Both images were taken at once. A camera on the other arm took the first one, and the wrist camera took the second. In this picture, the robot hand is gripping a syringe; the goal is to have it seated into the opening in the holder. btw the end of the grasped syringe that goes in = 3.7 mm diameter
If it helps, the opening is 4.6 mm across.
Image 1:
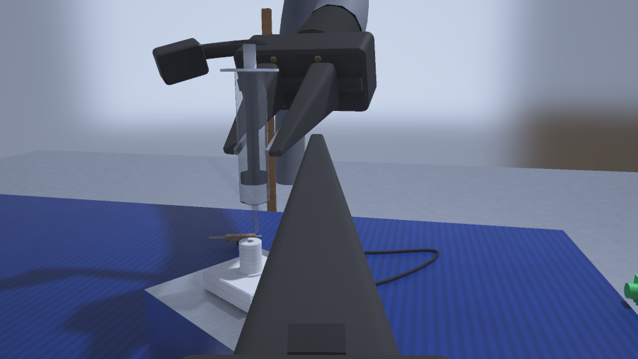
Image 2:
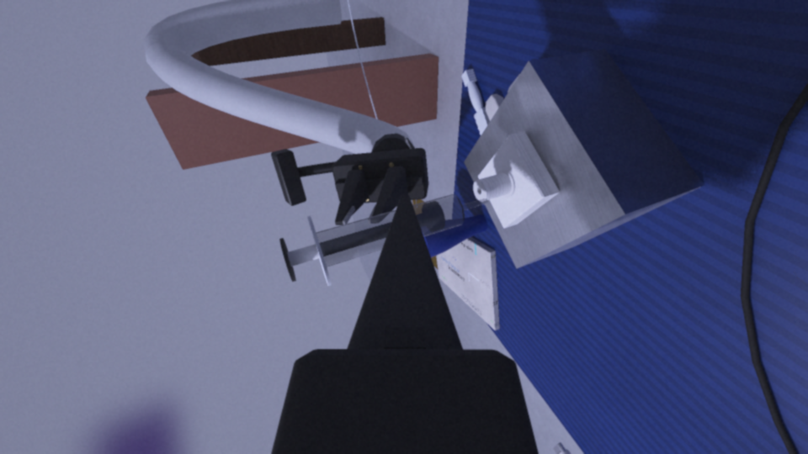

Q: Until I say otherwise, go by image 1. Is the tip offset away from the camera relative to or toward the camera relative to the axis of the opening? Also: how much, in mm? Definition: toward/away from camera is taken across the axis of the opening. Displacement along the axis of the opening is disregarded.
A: 9.9 mm away
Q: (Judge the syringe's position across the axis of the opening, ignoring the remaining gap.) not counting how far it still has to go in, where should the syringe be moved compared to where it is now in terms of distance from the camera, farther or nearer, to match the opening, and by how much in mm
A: nearer, 9.9 mm
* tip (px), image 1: x=256, y=231
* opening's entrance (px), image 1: x=250, y=241
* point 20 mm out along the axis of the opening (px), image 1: x=248, y=209
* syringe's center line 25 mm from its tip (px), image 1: x=254, y=193
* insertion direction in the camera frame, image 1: [0.00, 0.97, 0.23]
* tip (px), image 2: x=486, y=200
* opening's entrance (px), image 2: x=479, y=190
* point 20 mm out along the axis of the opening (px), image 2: x=450, y=199
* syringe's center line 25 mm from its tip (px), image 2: x=448, y=211
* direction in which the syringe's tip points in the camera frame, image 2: [0.92, -0.27, 0.29]
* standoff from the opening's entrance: 2.1 mm
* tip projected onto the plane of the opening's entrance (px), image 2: x=489, y=199
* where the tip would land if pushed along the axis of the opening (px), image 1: x=256, y=235
